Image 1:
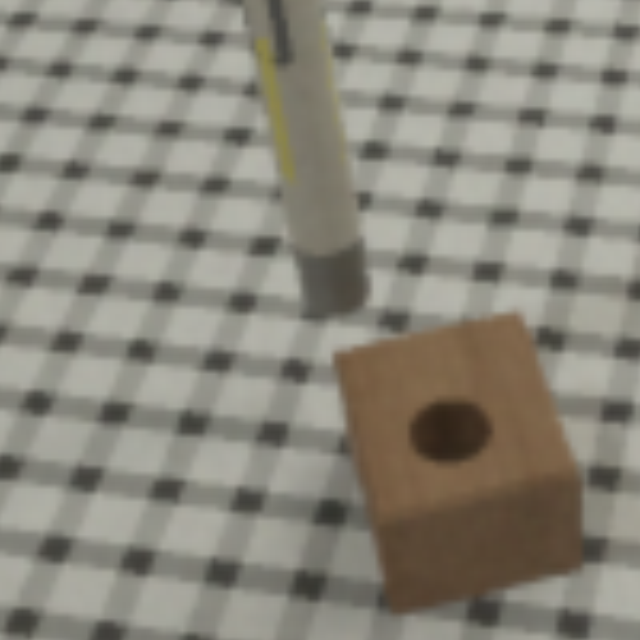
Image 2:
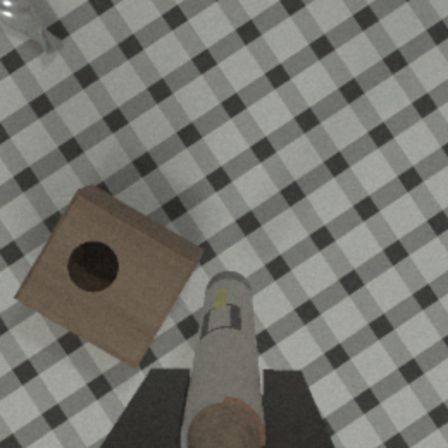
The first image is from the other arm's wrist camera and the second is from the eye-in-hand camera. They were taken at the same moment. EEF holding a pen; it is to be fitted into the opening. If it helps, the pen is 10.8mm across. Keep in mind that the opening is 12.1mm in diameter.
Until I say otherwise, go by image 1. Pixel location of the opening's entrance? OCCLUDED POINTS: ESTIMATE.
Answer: [450, 430]
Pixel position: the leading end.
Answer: [337, 296]
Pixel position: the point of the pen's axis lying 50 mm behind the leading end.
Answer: [289, 41]
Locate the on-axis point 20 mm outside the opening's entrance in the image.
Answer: [439, 340]
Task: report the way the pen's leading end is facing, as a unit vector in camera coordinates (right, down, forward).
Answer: [0.06, 0.68, 0.74]
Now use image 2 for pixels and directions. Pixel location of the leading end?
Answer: [228, 293]
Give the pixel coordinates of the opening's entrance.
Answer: [93, 266]
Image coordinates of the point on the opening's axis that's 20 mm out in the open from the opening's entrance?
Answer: [80, 277]
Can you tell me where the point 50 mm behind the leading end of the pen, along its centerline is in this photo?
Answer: [227, 331]
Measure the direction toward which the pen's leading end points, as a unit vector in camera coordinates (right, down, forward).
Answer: [-0.03, 0.03, 1.00]
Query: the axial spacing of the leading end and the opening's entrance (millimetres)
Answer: 0.2 mm
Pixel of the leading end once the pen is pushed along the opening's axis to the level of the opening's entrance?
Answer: [228, 293]
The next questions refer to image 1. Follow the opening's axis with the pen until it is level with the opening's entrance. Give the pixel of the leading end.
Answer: [338, 297]
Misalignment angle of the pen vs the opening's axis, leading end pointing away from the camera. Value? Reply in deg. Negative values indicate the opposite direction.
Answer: -1
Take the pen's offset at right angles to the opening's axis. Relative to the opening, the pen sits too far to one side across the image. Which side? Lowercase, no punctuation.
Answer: left
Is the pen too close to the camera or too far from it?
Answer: Too far
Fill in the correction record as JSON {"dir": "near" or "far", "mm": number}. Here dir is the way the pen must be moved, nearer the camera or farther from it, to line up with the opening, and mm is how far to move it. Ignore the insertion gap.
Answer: {"dir": "near", "mm": 29.4}
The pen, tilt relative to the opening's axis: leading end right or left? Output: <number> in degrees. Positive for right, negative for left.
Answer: +1
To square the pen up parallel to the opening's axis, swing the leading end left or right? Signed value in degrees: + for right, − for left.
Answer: -1
